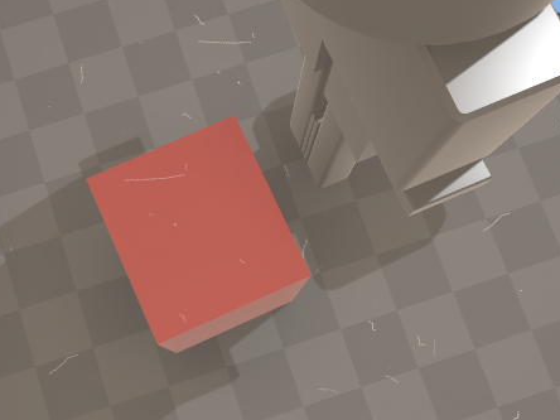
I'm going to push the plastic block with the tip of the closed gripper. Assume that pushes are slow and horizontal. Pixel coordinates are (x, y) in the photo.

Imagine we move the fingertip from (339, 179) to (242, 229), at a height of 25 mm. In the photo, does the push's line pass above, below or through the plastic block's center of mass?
Through it

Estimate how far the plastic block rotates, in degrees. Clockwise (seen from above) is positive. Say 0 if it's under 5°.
0
